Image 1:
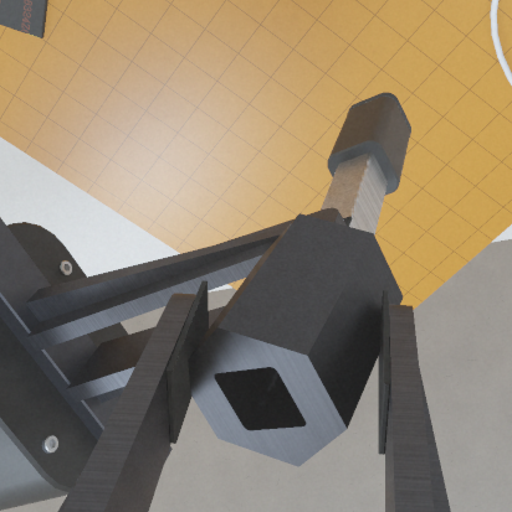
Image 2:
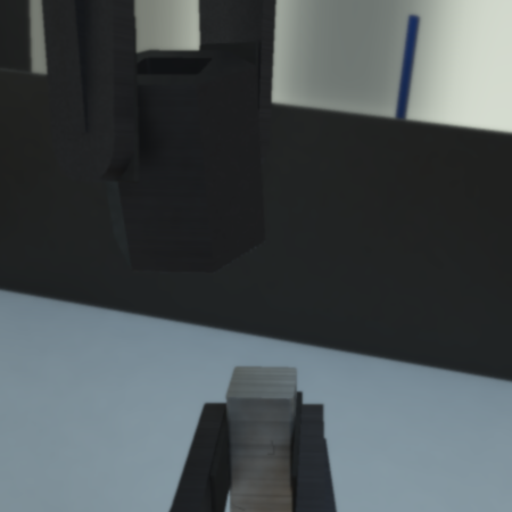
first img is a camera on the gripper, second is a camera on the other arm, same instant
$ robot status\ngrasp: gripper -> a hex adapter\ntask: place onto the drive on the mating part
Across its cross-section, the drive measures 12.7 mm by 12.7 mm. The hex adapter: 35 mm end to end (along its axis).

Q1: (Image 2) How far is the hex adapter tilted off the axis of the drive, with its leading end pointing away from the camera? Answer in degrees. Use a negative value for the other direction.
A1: 10
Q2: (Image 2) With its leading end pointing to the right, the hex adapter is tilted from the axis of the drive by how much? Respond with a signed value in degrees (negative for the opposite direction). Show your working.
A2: Leading end at [189, 240]
30 mm back along its center line: [173, 94]
If it were straight, that would be at [182, 89]
The difference has a component of 7.4 px to the left
At about 5.43 px/mm, that's 7.4 / 5.43 = 1.4 mm
Its rear end leans asin(1.4 / 30) = 3° that way, so its leading end points to the right
Answer: 3
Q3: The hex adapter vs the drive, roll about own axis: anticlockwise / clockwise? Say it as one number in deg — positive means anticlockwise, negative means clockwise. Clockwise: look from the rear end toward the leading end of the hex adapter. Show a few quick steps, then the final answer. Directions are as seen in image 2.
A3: Across its leading end, its midline runs from [119, 239] to [260, 242]
Matched to the drive, that would run from [118, 240] to [261, 240]
So it's rolled about 2° clockwise
Answer: -2
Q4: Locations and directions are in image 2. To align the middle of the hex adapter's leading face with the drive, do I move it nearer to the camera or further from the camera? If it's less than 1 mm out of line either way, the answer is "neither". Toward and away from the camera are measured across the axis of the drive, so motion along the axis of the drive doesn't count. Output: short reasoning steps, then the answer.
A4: Image 2: leading end at [189, 240], drive at [262, 381]
Image 1: leading end at [331, 275], drive at [325, 289]
Let g be the gap along the axis, d the offset away from image 2's camera, and s the offset to the right in image 2
s ≈ -13.5 mm
In image 2 it looks 28.8 mm out along the axis: 0.88 g + 0.47 d + 0.03 s = 28.8
In image 1 it looks -3.2 mm out along the axis: 0.6 g - 0.63 d + 0.5 s = -3.2
Solving: g = 24.0 mm, d = 17.2 mm
Answer: Nearer
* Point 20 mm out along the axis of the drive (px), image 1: [309, 341]
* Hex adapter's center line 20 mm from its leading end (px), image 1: [294, 339]
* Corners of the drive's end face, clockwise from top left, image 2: [234, 366], [297, 367], [293, 398], [225, 397]
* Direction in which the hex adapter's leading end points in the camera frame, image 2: [0.01, 0.88, 0.48]
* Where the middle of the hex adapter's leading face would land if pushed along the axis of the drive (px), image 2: [194, 347]
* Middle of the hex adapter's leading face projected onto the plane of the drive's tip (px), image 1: [349, 218]
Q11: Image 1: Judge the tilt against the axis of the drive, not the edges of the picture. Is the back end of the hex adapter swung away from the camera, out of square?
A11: Yes
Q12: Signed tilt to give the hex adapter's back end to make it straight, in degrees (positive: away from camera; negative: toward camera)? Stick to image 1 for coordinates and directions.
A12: -6°
